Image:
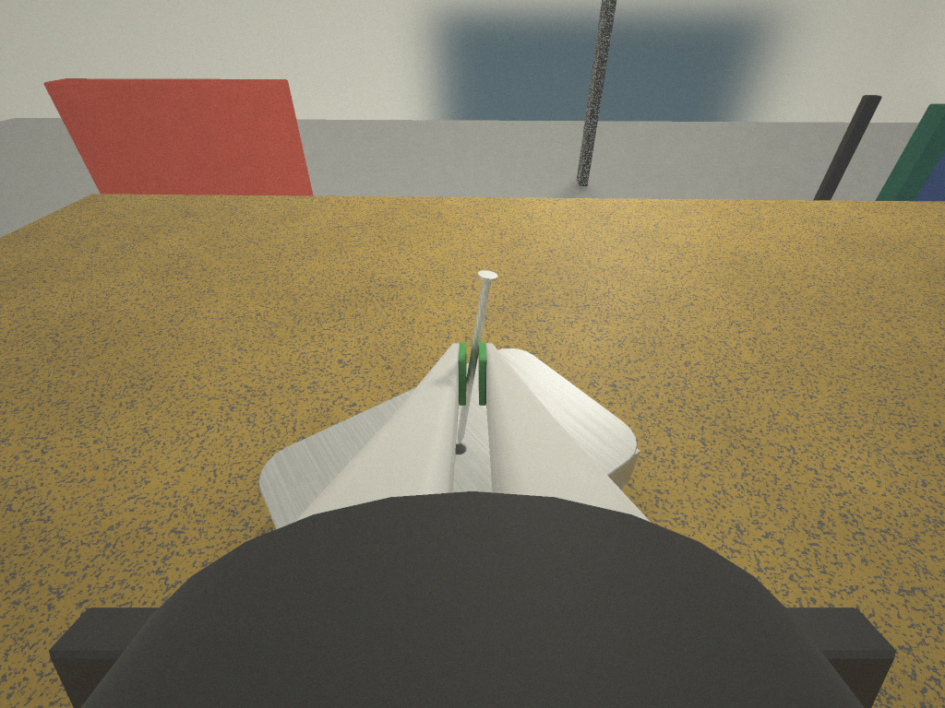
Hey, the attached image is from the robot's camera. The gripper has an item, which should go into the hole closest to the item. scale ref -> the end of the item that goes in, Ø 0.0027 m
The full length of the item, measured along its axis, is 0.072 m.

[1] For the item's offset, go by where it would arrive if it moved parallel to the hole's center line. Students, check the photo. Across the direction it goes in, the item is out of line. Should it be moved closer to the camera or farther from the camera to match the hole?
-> Closer

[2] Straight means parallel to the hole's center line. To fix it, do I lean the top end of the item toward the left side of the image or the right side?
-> Left side

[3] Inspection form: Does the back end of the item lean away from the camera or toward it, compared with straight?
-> The back end leans 4.6° away from the camera.

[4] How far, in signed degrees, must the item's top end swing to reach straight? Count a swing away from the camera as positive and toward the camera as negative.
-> -4.6°
